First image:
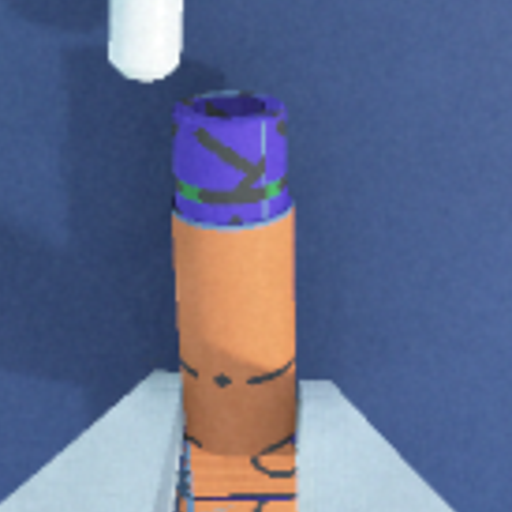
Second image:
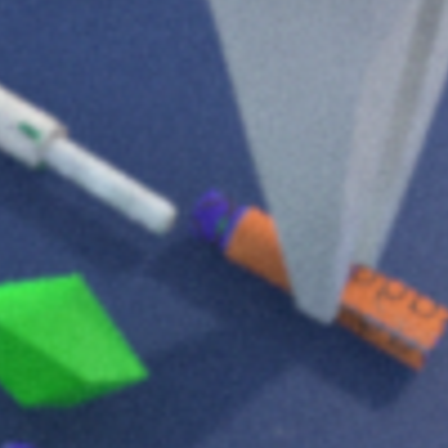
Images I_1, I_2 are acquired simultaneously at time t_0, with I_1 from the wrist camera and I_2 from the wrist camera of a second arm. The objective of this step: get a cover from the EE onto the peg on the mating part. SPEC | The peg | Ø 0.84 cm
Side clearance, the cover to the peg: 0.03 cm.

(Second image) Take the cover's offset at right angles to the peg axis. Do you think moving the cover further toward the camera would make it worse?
No
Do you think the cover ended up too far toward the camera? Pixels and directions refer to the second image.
No
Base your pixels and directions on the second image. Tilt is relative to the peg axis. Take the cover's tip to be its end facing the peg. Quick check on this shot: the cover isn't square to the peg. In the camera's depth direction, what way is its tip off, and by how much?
Toward the camera, 3°
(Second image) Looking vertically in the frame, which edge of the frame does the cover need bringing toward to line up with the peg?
The bottom edge
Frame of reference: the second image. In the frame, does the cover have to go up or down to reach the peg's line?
It has to go down in the frame.
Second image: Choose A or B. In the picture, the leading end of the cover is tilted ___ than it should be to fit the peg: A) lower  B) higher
A
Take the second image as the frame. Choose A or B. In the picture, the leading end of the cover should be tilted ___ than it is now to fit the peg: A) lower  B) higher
B
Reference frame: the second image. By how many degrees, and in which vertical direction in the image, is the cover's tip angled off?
3° down
